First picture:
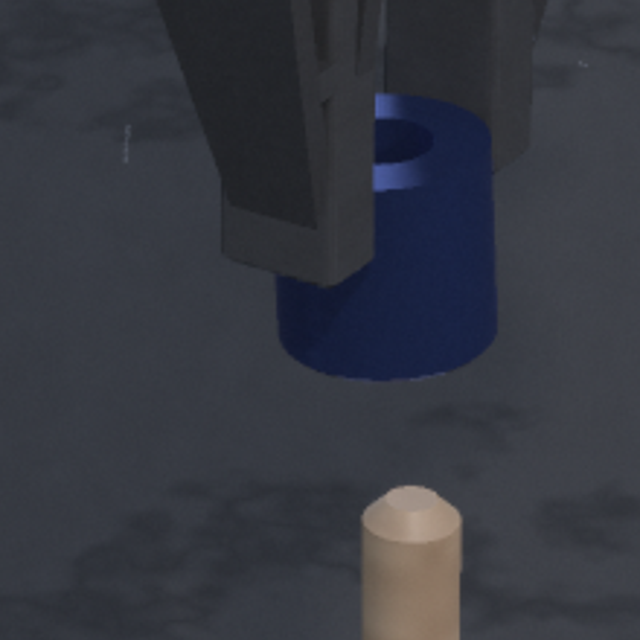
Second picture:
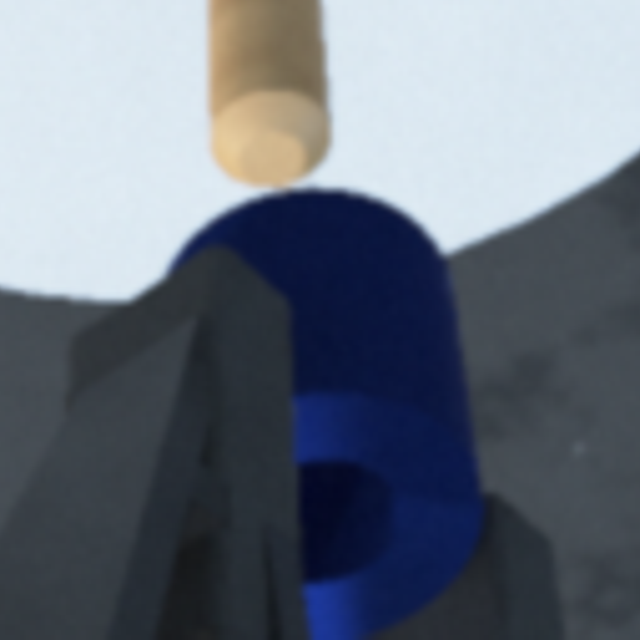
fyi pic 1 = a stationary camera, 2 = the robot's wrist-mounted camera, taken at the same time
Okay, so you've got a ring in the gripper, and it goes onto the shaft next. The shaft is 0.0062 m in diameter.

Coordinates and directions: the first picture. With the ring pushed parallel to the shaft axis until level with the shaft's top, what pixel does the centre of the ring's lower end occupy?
(386, 492)

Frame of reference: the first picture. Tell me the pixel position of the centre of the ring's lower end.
(387, 333)

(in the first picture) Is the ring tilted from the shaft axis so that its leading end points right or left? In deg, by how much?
3° right

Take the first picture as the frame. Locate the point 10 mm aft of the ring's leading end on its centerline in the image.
(381, 190)

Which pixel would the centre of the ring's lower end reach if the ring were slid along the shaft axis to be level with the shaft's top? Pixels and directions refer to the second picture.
(296, 138)

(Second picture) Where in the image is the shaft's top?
(271, 159)

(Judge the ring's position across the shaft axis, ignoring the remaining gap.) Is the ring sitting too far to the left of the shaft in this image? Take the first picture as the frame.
Yes

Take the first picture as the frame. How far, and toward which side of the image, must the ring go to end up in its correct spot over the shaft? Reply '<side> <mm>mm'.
right 1.6mm

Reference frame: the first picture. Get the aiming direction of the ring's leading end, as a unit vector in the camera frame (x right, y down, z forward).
[0.08, 0.92, 0.39]

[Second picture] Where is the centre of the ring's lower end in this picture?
(305, 303)

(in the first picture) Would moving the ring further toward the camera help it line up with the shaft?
Yes

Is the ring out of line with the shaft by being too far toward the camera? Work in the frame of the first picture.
No

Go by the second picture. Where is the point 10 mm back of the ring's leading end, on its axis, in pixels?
(316, 462)

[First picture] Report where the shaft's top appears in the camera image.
(411, 498)

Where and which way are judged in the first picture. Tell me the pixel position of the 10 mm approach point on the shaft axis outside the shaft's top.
(412, 358)

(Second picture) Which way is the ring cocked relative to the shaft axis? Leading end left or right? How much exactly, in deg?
1° left

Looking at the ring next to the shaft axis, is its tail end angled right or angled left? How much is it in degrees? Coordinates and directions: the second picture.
1° right

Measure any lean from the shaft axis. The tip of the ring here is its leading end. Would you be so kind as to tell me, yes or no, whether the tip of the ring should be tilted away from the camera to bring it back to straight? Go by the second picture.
No

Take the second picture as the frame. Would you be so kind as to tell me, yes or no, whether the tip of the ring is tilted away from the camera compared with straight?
Yes
